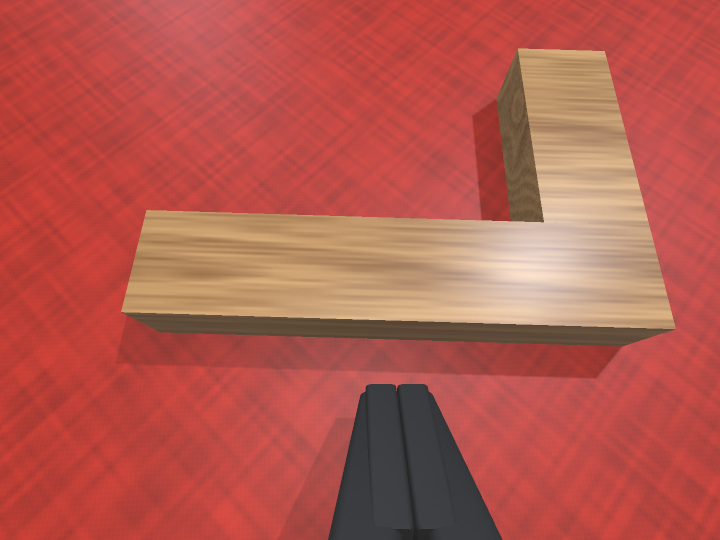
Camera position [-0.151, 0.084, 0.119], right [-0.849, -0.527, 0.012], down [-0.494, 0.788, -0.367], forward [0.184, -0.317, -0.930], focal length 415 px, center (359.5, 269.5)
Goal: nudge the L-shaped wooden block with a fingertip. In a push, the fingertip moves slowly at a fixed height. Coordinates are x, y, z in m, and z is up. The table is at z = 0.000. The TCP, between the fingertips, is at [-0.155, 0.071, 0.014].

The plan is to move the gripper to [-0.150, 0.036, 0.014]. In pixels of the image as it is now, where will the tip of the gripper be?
[444, 271]

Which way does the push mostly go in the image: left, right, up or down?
up

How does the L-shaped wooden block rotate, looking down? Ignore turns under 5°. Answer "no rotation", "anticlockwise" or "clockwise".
no rotation
